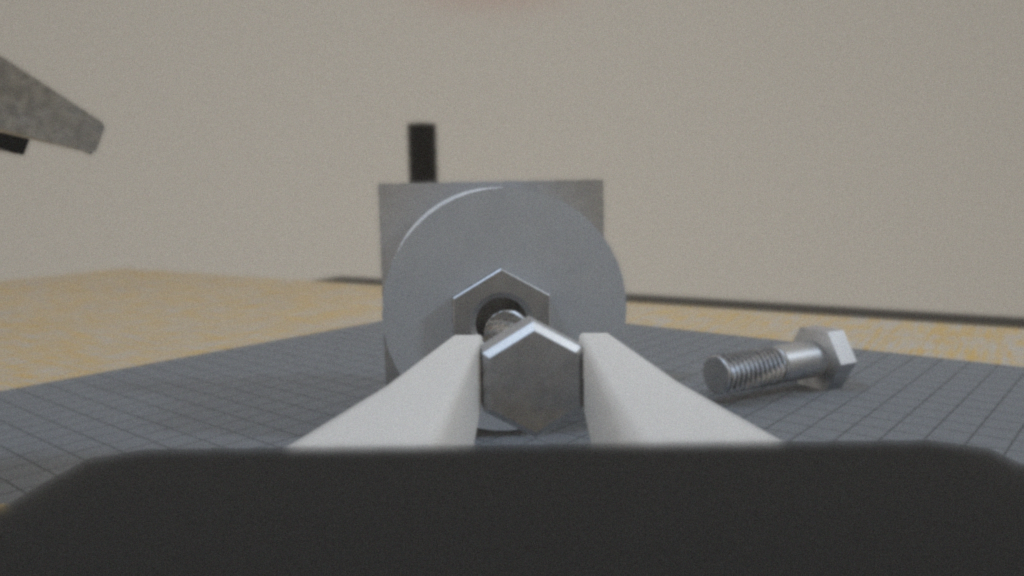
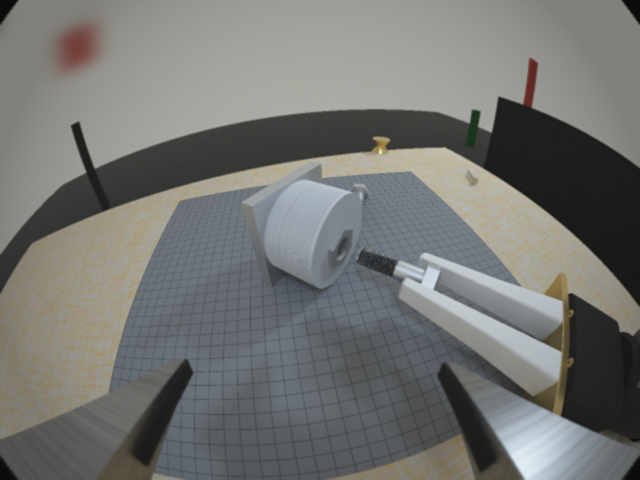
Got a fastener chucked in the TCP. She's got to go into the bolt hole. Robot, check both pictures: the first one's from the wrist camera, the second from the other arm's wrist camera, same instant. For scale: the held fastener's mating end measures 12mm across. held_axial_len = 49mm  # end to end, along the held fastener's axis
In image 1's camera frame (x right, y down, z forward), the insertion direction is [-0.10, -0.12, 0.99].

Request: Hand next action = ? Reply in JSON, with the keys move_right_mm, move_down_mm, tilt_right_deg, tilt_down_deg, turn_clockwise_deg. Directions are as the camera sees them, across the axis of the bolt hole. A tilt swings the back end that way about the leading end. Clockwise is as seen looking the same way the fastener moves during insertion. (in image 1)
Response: {"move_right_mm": -0.2, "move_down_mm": -0.2, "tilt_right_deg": 0, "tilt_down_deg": 0, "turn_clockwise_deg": 0}
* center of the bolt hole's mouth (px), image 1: (502, 324)
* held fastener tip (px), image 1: (507, 333)
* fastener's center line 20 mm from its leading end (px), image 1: (517, 349)
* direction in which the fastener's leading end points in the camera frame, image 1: [-0.10, -0.12, 0.99]
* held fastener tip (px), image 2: (360, 254)
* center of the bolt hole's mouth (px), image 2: (343, 248)
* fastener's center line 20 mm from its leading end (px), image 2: (390, 266)
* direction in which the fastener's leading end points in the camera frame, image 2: [-0.83, -0.33, 0.44]
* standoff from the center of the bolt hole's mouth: 11.6 mm
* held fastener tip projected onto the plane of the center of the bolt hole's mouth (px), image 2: (343, 248)
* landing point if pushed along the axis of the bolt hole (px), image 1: (503, 325)
